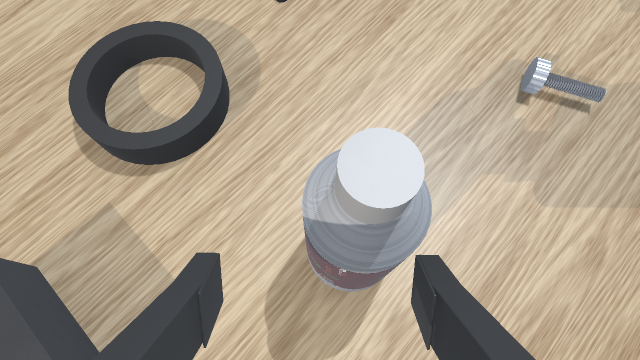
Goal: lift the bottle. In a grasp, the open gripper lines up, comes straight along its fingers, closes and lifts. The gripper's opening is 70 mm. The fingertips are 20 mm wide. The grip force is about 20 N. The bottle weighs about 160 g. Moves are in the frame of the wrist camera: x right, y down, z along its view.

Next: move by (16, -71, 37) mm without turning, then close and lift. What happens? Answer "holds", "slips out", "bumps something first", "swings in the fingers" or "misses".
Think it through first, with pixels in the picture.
Open fingertips: (276, 104) and (428, 105)
Their height above the table: 86 mm
Way in: clear.
The fingers overlap it by 63 mm from their tips.
Width at the pads: 11 mm
Once gripped, the pads press on it about 15° from head-on.
Weight: about 160 g
Center of mass: (358, 225)
The pads can hold that.
Answer: holds

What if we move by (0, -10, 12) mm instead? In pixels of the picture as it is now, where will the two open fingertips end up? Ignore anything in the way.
(229, 244) and (405, 246)

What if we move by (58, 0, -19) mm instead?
(390, 292) and (610, 294)

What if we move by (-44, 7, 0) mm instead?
(102, 297) and (293, 298)

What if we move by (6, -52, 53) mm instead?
(258, 147) and (399, 148)
